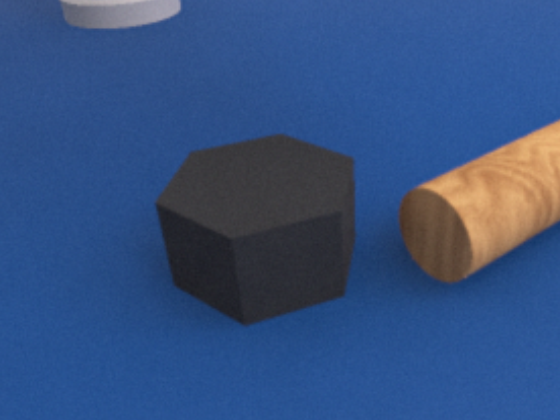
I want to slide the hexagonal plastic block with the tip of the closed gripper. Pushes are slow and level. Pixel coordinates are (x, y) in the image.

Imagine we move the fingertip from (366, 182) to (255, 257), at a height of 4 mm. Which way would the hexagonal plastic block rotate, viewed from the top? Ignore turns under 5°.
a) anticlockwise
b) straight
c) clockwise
b
